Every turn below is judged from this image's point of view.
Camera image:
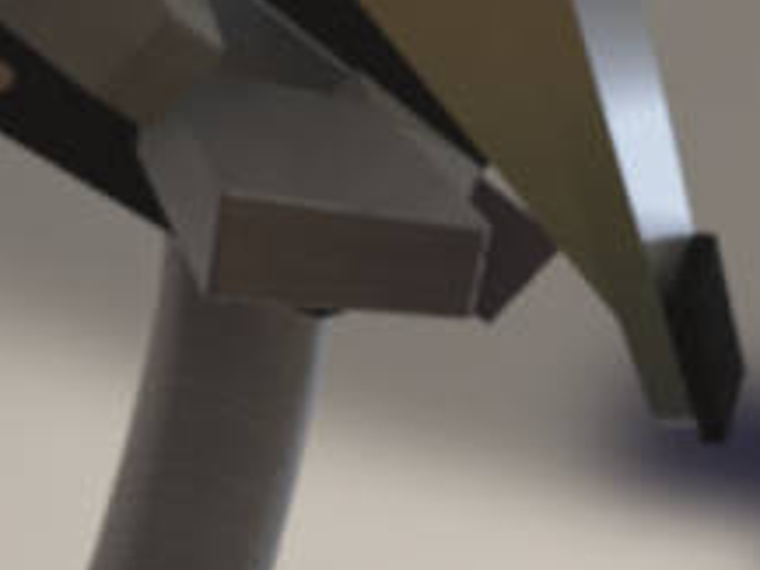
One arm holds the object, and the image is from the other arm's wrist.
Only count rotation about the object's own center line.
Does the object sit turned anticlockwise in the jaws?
yes
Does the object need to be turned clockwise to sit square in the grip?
yes
